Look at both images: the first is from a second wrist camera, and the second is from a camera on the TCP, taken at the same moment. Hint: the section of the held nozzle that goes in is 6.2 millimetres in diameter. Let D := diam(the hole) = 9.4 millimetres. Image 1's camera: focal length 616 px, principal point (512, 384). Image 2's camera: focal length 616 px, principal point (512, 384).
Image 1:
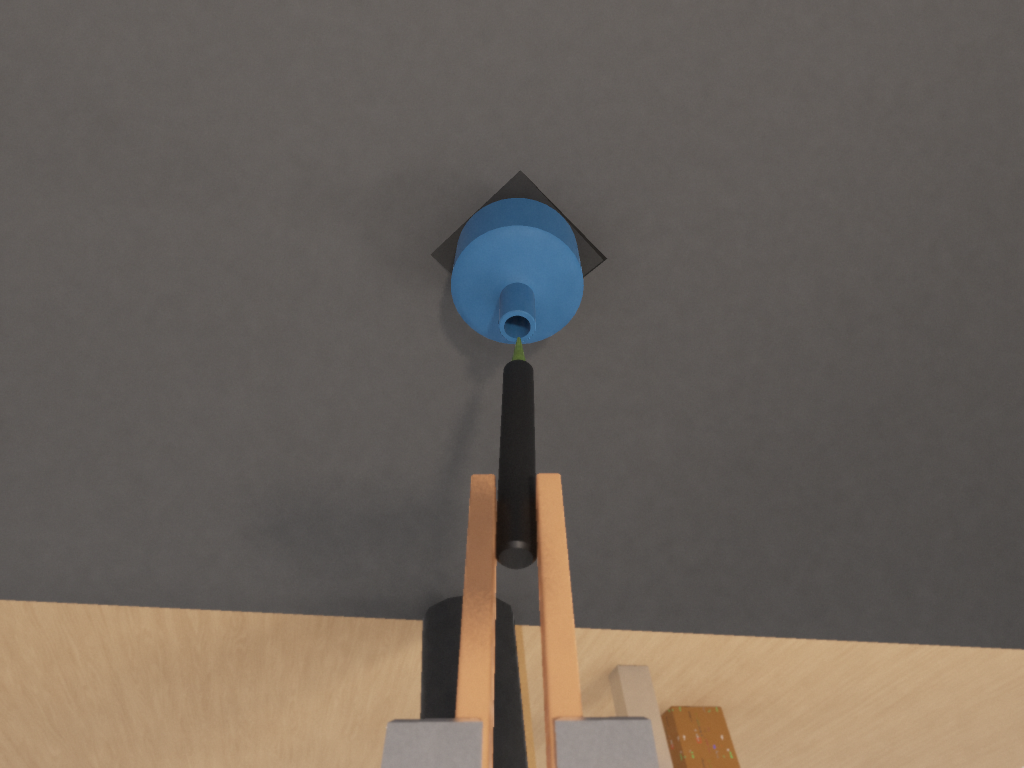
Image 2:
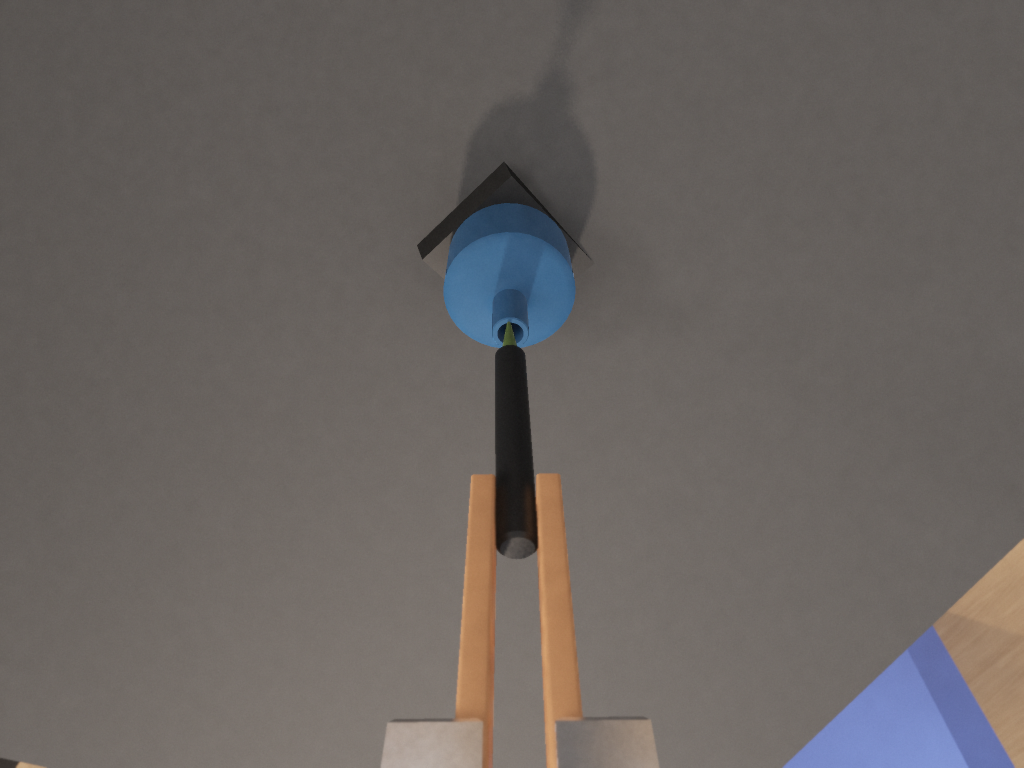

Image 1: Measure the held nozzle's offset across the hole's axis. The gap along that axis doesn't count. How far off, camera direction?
5 mm too far from the camera.
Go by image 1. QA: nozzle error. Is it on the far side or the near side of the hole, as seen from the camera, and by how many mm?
Far side, 5 mm
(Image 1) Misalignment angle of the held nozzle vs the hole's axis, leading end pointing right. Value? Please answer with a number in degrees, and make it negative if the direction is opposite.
1
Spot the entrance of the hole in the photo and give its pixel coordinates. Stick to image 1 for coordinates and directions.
(517, 327)
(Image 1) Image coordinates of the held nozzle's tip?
(518, 338)
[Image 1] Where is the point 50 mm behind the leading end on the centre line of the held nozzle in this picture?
(517, 430)
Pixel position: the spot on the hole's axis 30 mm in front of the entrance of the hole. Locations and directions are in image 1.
(517, 377)
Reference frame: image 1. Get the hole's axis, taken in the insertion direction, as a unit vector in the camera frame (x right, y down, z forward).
[0.01, -0.60, 0.80]
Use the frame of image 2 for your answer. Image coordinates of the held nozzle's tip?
(508, 322)
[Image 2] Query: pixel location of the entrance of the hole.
(510, 333)
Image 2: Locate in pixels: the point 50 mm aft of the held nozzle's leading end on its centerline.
(512, 417)
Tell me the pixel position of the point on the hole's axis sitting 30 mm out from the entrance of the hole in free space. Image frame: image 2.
(511, 385)
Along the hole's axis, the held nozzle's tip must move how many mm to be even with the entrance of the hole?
0 mm
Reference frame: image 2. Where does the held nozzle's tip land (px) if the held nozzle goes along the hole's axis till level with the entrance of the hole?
(508, 322)
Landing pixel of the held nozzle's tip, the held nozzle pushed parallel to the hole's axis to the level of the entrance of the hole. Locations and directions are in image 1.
(518, 338)
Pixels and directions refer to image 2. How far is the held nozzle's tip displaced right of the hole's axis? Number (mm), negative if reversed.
-1
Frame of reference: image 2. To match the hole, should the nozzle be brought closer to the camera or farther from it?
Farther
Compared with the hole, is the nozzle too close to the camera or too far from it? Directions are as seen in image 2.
Too close
